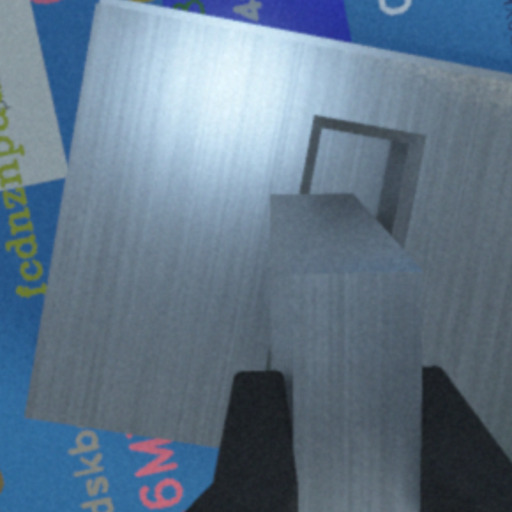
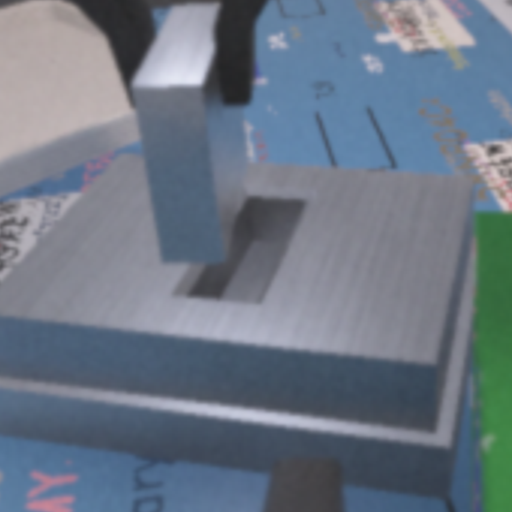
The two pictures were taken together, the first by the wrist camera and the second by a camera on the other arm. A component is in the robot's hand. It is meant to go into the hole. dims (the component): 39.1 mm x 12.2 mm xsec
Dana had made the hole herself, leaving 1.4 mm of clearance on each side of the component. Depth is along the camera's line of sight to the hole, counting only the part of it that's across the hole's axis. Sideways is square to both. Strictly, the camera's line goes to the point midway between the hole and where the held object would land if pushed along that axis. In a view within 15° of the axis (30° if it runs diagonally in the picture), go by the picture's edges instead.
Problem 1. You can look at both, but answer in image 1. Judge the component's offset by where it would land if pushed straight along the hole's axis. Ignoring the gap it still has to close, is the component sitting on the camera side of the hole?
No

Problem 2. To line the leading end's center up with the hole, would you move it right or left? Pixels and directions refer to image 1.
right

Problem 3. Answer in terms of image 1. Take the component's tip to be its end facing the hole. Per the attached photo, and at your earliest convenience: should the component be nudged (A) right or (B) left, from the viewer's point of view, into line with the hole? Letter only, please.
A

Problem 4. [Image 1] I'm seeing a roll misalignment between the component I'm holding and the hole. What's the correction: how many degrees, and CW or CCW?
11° CW

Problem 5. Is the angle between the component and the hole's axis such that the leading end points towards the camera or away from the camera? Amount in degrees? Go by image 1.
2° towards

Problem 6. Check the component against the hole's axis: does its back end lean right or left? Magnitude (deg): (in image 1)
1° left

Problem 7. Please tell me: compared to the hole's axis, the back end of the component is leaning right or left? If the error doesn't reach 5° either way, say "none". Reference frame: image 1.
none
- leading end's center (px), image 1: (311, 323)
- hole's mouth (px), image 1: (344, 261)
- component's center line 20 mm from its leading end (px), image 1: (330, 387)
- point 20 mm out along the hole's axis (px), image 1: (368, 299)
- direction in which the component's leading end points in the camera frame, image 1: [-0.05, -0.09, 0.99]
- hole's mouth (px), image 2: (250, 237)
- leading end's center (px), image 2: (209, 207)
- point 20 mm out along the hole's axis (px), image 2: (241, 156)
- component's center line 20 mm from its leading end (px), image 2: (197, 122)
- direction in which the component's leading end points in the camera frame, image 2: [0.06, 0.89, 0.46]
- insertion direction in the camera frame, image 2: [0.05, 0.90, 0.43]
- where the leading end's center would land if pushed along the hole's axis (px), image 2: (215, 254)
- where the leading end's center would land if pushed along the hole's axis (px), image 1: (303, 299)

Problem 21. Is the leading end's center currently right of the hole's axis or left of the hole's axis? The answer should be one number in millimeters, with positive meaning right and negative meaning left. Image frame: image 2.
-7.9

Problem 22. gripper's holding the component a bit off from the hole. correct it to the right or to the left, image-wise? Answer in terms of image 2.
to the right
